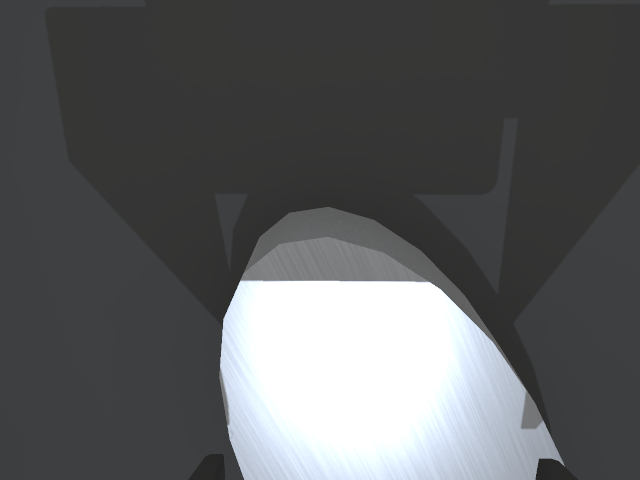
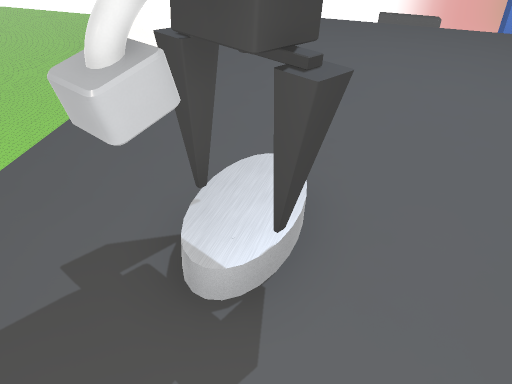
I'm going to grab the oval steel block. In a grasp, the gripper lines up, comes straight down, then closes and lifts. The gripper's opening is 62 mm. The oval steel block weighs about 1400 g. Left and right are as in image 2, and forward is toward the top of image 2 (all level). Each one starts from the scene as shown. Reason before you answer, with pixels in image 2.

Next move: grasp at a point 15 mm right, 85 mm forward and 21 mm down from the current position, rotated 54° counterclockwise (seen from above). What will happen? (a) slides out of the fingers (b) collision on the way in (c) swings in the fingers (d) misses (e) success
Open fingertips: [220, 172] and [297, 168]
Their height above the table: 11 mm
Way in: clear.
The fingers overlap it by 11 mm from their tips.
They meet a corner or a slope.
That's too steep for friction to hold.
Answer: a

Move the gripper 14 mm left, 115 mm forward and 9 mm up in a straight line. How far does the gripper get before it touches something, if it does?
Path of the gripper's tip: [237, 206] to [226, 118]
Height above the table: 32 mm to 41 mm
Nothing is in the way.
Answer: All the way
